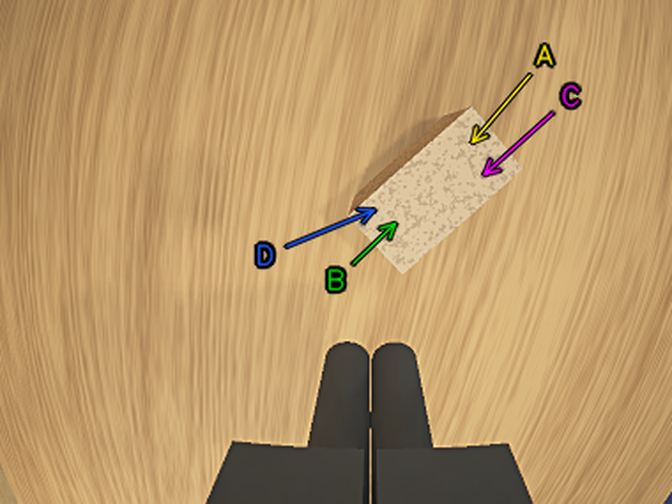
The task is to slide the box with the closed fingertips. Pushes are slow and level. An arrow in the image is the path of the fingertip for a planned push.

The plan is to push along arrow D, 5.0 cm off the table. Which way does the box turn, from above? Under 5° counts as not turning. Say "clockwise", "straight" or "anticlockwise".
straight

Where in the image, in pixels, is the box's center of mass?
(426, 183)

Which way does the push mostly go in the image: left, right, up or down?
right

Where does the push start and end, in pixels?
From (286, 246) to (373, 210)
